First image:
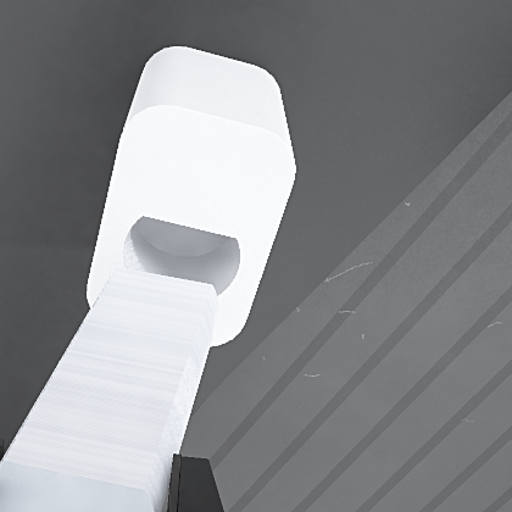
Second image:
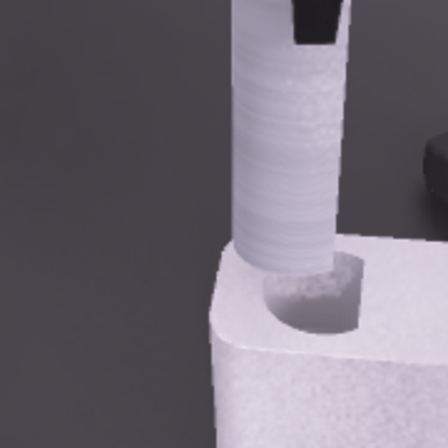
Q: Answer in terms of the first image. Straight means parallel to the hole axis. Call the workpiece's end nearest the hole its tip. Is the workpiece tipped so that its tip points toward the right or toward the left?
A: Its tip points toward the right.
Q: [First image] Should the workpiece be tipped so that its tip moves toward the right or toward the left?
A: Its tip should move toward the left.
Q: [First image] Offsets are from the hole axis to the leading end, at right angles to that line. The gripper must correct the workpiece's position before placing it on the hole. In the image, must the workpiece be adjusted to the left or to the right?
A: To the right
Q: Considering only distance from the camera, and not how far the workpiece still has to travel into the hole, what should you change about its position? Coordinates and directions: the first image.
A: Move it closer to the camera
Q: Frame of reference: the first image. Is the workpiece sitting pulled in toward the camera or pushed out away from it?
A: Pushed out away from the camera, 7.4 mm.
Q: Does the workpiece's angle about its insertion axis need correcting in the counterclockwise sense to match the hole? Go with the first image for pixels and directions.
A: No.
